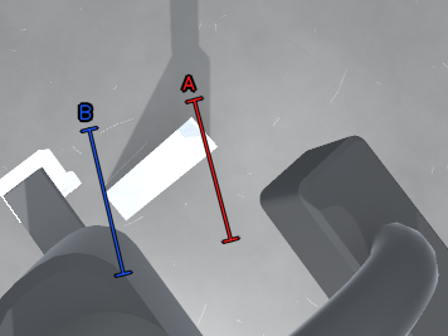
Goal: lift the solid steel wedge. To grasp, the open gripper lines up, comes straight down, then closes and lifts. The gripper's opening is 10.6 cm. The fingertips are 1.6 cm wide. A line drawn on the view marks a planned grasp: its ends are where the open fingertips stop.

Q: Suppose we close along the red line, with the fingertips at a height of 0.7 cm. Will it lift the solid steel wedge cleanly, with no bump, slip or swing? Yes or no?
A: Yes
